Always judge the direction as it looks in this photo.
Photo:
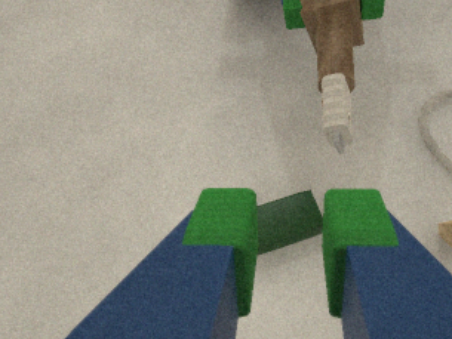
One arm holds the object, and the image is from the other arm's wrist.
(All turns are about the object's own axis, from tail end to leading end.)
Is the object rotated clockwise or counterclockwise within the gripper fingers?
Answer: Counterclockwise
